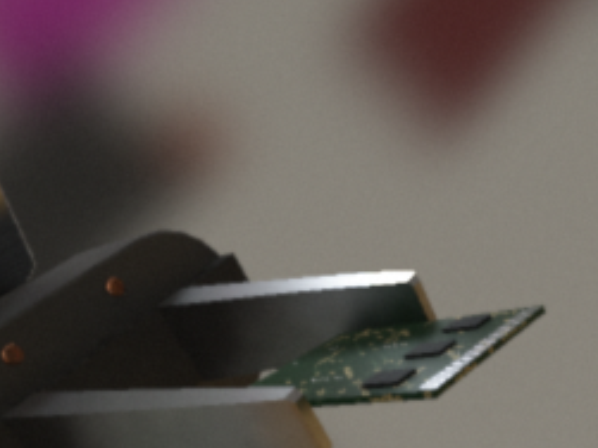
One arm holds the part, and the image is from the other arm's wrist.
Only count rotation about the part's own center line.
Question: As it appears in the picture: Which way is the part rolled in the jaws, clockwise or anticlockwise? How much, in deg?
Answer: 10° clockwise

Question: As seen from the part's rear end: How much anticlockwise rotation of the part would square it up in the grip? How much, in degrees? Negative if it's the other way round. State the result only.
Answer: -10
